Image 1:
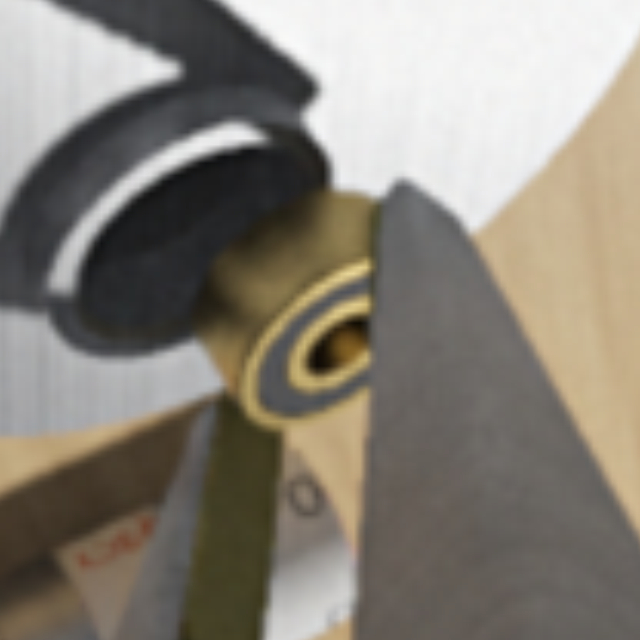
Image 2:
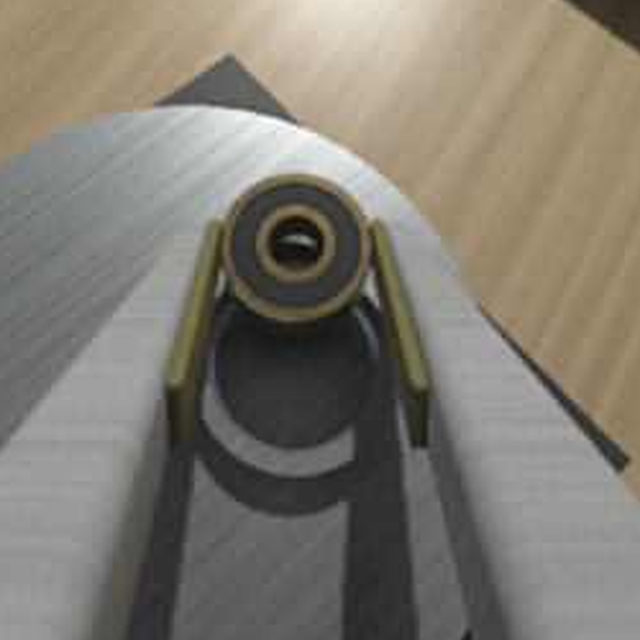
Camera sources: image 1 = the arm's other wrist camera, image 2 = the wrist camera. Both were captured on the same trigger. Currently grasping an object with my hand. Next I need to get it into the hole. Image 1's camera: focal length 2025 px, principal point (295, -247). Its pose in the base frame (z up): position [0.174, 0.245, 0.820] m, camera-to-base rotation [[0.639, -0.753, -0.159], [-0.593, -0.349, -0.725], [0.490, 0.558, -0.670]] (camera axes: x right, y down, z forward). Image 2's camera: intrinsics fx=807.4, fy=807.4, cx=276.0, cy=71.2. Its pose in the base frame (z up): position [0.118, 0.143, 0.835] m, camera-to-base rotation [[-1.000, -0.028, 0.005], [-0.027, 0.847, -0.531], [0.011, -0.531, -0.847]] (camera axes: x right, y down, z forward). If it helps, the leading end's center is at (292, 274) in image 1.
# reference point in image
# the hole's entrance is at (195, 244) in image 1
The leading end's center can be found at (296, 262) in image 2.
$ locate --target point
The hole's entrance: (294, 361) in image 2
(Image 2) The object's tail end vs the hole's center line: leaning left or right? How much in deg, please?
2° left

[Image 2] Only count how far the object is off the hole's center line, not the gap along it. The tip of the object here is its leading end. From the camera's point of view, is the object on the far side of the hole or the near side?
The far side

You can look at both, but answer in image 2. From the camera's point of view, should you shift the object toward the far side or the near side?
The near side
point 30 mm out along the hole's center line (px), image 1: (394, 557)
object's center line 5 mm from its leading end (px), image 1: (322, 318)
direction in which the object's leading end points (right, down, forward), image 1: [-0.50, -0.53, 0.69]
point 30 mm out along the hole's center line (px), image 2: (303, 288)
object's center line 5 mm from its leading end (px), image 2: (296, 250)
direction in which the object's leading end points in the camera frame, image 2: [0.02, 0.52, 0.86]
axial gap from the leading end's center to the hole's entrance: 0.5 mm
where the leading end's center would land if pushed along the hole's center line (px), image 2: (295, 264)
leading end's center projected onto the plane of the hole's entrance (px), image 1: (289, 270)
